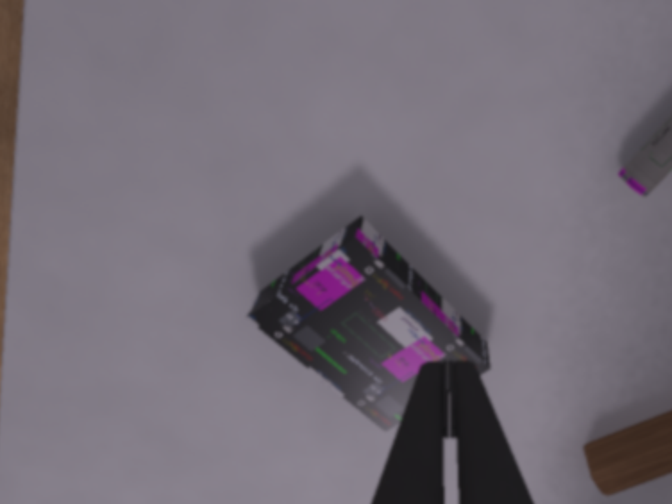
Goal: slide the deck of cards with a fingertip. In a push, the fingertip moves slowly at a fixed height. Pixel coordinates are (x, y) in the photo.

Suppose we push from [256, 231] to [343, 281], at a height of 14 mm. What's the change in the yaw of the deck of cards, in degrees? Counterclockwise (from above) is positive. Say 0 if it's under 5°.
-10
